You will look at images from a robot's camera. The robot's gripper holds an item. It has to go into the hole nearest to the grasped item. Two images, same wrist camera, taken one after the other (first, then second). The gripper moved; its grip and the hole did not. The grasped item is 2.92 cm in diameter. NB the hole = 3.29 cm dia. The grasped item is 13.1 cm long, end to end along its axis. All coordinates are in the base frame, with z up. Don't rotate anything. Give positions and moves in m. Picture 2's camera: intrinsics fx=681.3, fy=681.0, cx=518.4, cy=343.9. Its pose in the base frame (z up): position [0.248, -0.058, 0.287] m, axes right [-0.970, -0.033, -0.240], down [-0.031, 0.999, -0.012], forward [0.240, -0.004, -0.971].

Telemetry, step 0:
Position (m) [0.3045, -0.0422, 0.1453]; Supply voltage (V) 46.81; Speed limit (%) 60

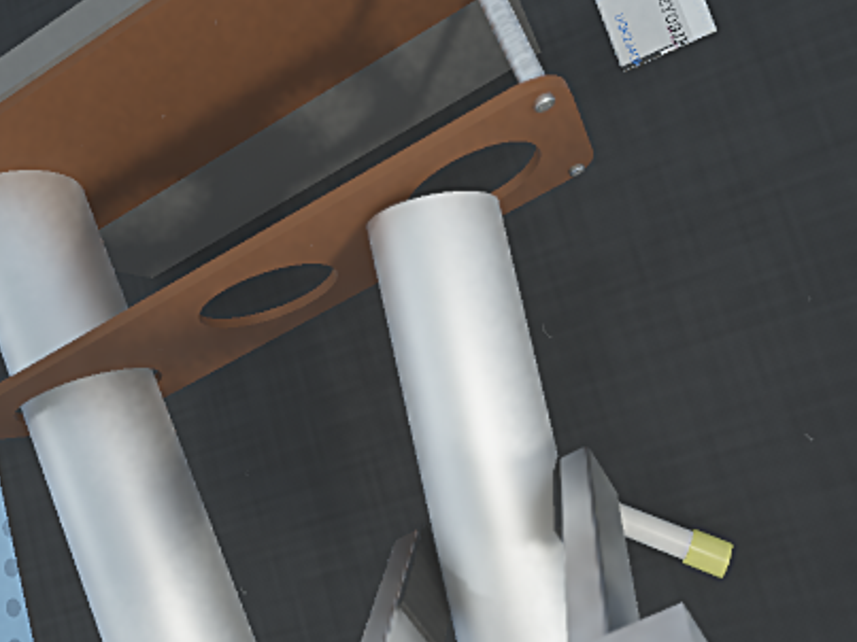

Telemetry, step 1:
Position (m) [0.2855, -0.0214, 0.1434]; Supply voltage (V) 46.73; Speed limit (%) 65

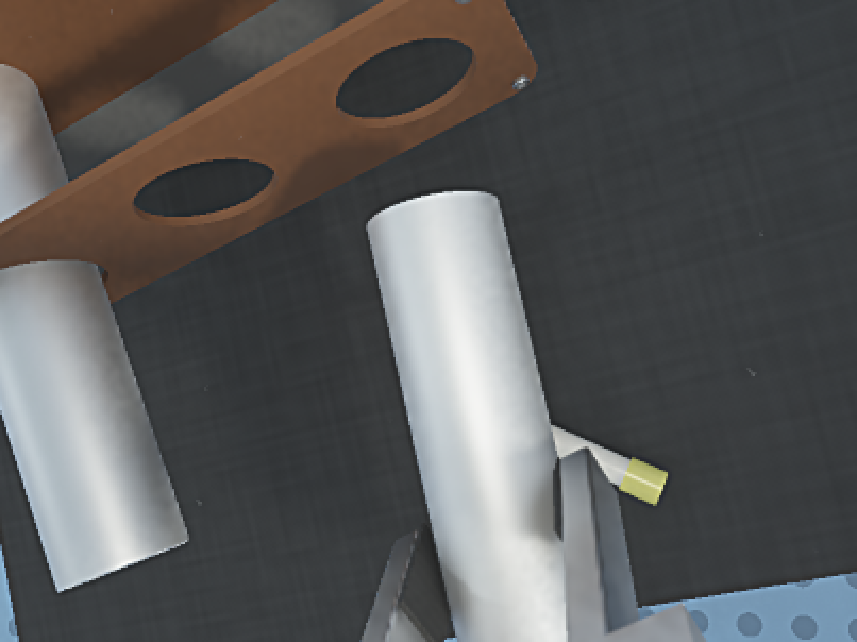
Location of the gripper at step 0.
[0.3045, -0.0422, 0.1453]

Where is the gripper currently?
[0.2855, -0.0214, 0.1434]
